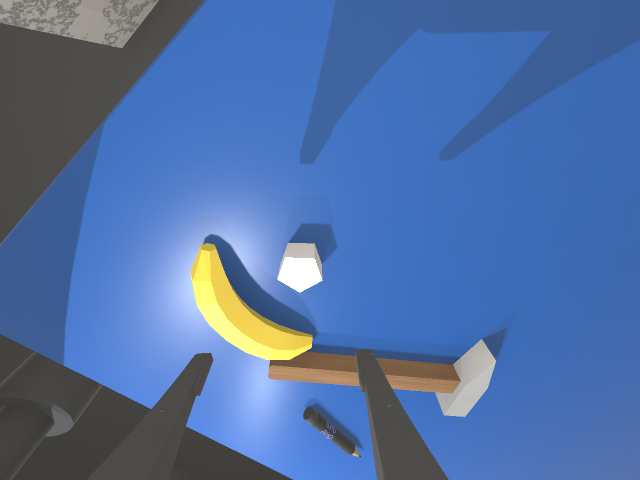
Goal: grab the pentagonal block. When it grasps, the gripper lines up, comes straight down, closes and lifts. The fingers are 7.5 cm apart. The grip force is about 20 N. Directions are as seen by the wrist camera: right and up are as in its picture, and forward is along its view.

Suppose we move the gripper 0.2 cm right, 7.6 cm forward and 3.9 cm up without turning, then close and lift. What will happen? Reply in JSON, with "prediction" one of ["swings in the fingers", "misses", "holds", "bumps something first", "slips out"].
{"prediction": "holds"}

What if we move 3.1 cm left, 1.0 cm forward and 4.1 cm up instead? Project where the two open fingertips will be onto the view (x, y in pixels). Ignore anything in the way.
(165, 275) and (298, 271)

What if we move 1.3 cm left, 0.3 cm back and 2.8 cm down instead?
(184, 413) and (330, 410)
